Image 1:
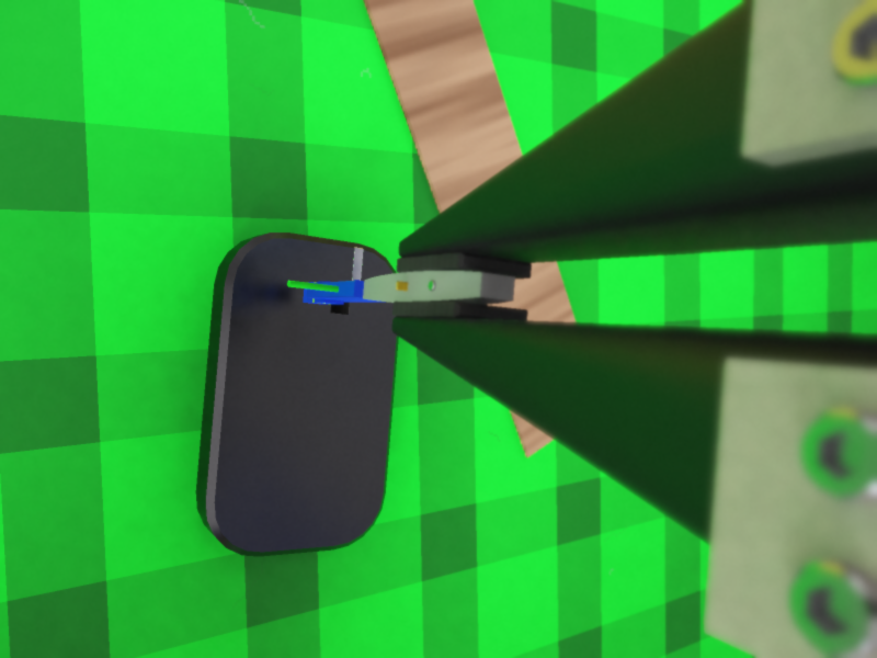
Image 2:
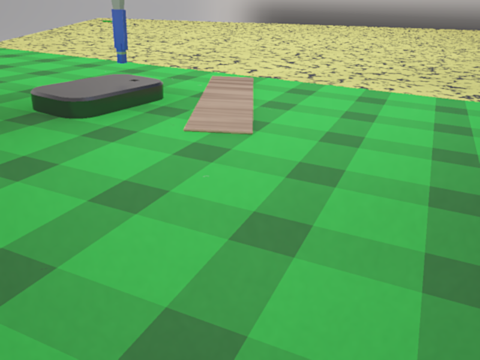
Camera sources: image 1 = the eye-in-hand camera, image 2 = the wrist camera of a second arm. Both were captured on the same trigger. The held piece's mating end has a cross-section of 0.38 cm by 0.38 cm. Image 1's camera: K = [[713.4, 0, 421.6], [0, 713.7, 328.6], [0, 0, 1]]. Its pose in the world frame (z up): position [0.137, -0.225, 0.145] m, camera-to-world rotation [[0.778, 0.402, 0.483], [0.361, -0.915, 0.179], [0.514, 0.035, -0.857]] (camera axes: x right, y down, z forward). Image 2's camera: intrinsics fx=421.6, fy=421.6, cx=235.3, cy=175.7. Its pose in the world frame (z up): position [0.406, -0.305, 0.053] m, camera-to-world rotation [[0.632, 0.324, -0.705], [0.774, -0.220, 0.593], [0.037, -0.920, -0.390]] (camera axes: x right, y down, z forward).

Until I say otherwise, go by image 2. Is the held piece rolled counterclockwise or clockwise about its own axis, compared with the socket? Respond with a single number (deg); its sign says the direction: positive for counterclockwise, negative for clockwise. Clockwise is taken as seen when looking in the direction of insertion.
0
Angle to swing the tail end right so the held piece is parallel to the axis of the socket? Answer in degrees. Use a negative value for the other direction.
0
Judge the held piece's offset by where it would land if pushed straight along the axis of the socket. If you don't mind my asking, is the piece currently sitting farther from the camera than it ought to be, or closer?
farther
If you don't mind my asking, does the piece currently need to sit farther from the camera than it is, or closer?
closer
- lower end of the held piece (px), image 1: [312, 293]
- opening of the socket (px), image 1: [340, 304]
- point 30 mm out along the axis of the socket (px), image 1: [413, 305]
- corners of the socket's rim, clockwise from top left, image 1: [332, 293], [350, 295], [348, 314], [330, 312]
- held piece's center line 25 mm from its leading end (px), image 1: [370, 291]
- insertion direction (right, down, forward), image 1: [-0.51, -0.03, 0.86]
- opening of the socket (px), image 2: [134, 80]
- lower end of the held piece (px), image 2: [122, 63]
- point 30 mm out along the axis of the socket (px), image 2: [131, 21]
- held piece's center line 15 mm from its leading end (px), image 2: [120, 34]
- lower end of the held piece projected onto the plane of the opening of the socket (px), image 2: [123, 77]
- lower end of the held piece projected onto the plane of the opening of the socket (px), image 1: [297, 293]
